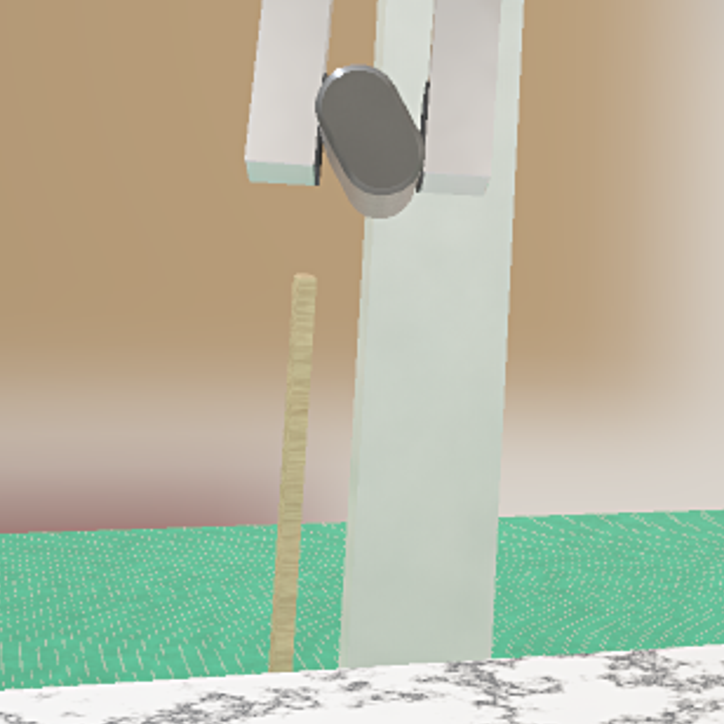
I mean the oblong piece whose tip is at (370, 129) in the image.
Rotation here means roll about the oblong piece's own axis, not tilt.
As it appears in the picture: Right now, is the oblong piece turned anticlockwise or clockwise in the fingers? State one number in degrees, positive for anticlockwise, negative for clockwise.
32

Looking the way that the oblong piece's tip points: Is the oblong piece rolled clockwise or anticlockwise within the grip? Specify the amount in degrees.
Clockwise, 32°

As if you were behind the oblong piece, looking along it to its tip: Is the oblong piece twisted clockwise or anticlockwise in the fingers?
Clockwise
